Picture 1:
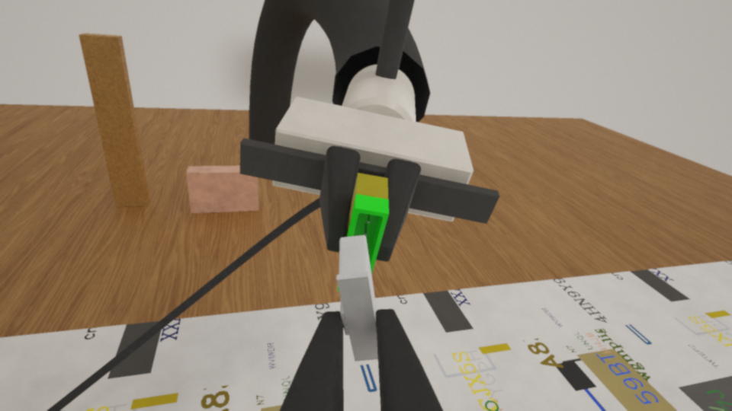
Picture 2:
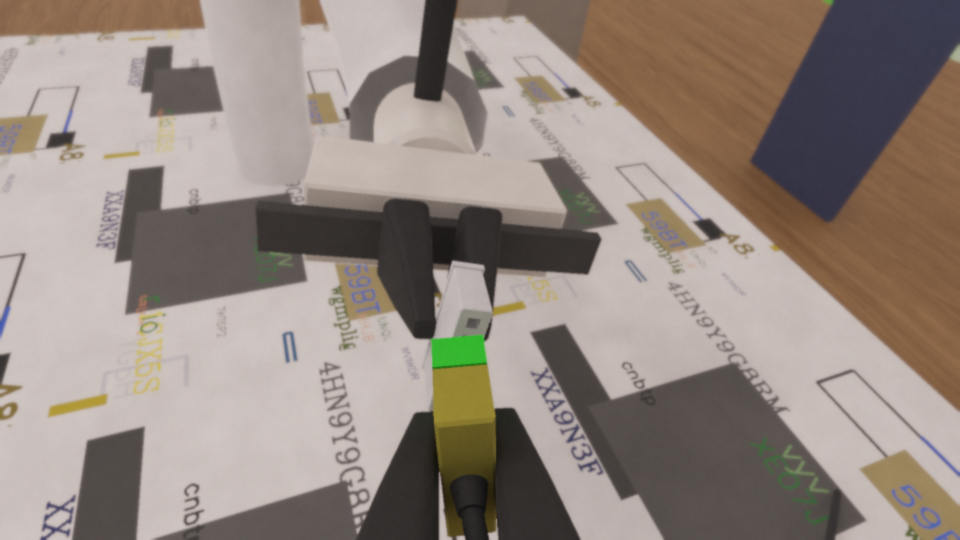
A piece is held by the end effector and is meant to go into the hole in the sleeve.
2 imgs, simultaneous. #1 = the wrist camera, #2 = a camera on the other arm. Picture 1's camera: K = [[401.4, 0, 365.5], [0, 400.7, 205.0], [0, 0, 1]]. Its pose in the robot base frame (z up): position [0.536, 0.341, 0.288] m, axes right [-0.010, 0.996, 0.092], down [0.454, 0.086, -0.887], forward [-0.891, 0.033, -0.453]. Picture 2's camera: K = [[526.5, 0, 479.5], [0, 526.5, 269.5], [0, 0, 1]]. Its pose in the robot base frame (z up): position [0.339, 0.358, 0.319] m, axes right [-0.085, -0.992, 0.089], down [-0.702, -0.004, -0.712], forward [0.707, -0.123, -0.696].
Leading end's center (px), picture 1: [359, 277]
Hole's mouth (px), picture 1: [360, 255]
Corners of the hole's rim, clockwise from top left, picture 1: [358, 212], [383, 216], [362, 291], [341, 288]
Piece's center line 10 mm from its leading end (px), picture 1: [360, 299]
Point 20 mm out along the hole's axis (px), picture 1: [358, 296]
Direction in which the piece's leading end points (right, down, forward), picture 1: [-0.03, -0.59, 0.81]
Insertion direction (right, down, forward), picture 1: [0.02, -0.59, 0.81]
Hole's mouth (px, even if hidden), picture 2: [461, 398]
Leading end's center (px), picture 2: [458, 365]
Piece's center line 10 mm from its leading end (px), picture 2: [454, 339]
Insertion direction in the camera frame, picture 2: [0.10, 0.58, -0.81]
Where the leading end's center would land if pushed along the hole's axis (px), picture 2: [461, 398]
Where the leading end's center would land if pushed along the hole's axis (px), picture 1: [360, 255]
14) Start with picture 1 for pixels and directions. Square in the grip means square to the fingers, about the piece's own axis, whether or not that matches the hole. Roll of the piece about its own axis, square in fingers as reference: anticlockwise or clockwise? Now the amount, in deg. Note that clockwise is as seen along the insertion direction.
5 deg anticlockwise
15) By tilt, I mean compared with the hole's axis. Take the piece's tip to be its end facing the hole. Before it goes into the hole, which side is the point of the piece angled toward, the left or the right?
It's angled toward the left.
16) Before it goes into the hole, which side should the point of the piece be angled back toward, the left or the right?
It should be angled back toward the right.
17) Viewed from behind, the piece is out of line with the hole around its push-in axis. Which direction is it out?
Counterclockwise
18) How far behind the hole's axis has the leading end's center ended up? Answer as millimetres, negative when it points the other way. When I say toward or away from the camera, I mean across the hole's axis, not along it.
-0.1
